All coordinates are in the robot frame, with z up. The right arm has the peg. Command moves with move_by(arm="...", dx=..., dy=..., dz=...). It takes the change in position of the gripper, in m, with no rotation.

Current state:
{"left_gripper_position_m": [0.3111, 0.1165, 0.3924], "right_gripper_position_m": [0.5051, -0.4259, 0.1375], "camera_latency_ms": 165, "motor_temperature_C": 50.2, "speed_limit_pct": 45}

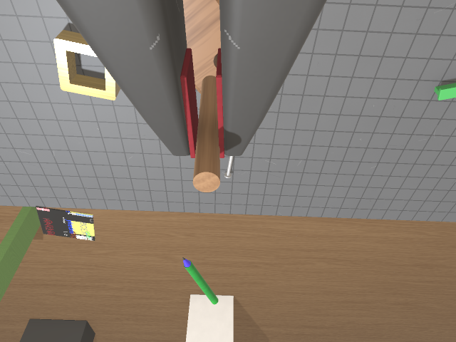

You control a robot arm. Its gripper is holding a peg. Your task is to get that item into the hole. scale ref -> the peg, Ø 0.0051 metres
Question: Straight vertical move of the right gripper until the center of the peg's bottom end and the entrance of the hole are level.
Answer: move_by(arm="right", dx=0.0000, dy=0.0000, dz=-0.0147)
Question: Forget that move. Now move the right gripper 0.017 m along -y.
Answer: move_by(arm="right", dx=0.0000, dy=-0.0170, dz=0.0000)
